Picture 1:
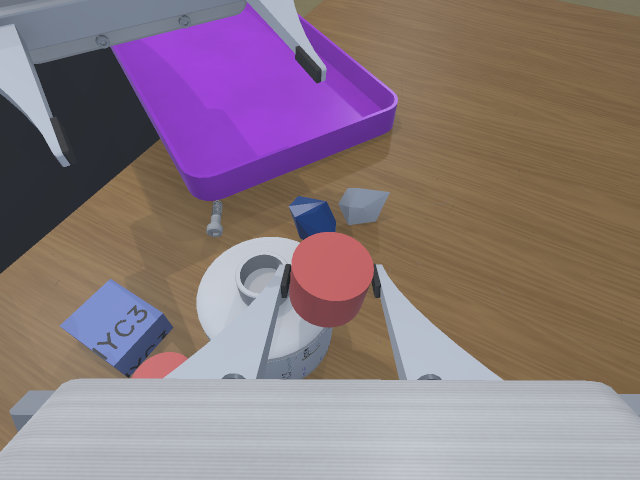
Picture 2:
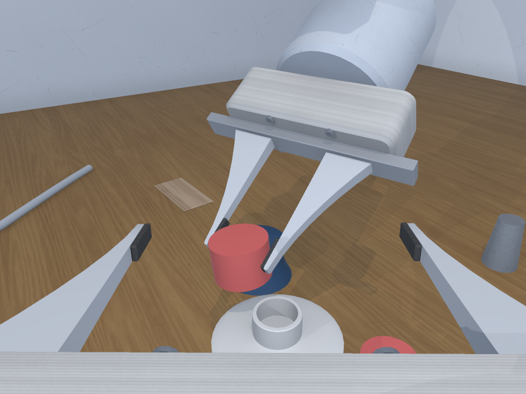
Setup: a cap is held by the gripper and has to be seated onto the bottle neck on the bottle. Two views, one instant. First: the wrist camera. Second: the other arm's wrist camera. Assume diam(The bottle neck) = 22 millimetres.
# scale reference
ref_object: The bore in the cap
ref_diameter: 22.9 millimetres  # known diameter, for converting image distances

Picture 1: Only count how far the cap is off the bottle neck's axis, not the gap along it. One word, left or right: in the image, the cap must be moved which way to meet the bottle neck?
left
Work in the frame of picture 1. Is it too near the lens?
Yes
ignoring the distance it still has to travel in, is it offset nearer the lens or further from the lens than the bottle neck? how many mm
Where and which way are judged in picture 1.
nearer the lens, 13.6 mm
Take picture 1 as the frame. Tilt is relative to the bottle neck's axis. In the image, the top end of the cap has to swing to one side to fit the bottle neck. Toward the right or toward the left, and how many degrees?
Toward the left, 5.4°
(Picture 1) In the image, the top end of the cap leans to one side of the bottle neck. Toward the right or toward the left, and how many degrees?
Toward the right, 5.4°
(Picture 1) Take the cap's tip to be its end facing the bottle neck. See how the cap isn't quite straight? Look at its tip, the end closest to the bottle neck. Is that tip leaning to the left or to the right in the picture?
Left
